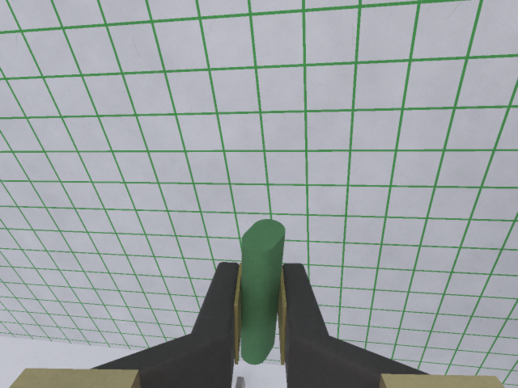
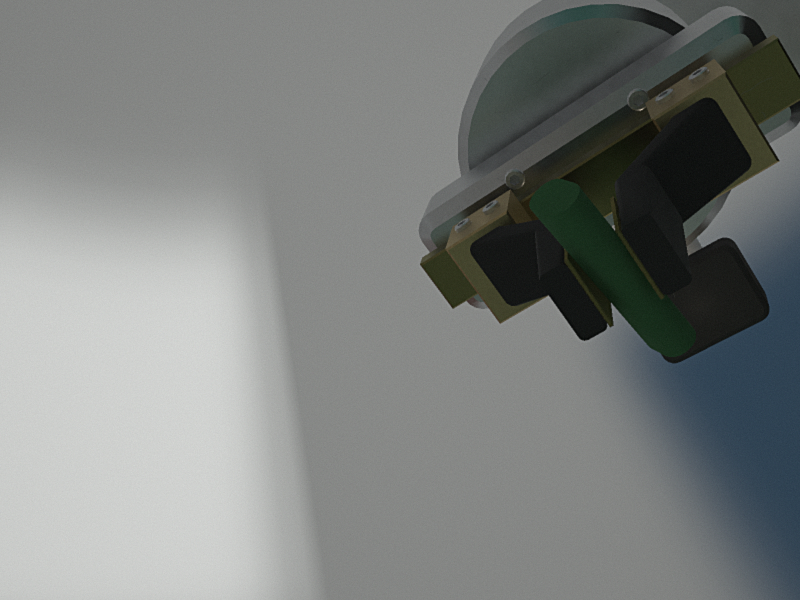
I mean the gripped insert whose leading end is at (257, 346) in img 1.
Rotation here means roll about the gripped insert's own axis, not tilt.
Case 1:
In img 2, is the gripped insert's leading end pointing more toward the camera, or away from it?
Toward

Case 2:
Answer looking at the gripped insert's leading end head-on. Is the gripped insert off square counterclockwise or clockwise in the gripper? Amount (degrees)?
29° counterclockwise

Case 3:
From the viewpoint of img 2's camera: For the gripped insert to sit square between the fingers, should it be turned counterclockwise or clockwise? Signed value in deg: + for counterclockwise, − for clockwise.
-29

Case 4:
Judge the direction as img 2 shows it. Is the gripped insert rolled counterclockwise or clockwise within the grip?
Counterclockwise
